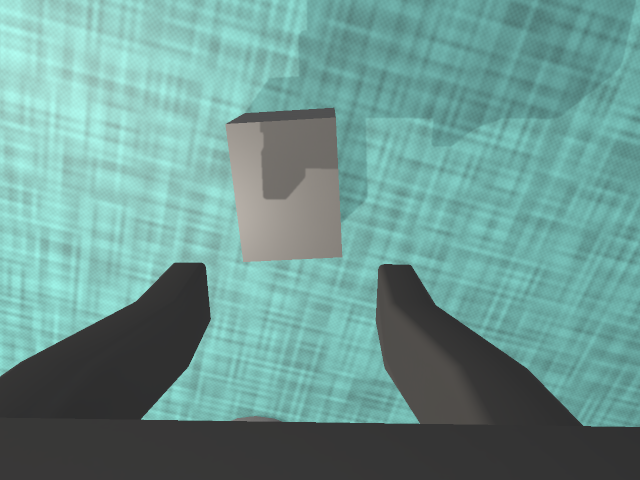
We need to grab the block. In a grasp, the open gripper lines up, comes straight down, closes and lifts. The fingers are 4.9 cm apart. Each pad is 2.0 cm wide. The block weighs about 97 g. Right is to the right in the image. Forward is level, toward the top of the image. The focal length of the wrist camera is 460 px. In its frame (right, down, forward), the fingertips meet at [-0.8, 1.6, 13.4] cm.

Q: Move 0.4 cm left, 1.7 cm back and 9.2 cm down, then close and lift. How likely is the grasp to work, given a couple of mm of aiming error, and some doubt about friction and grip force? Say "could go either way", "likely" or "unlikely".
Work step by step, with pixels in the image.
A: Open fingertips: [248, 237] and [347, 238]
Their height above the table: 1.3 cm
Way in: clear.
The fingers overlap it by 3.0 cm from their tips.
Width at the pads: 4.2 cm
Once gripped, the pads press on it head-on.
Weight: about 97 g
Center of mass: [290, 181], 2.7 cm horizontally from the middle of where it's gripped
The pads can hold that.
Answer: likely
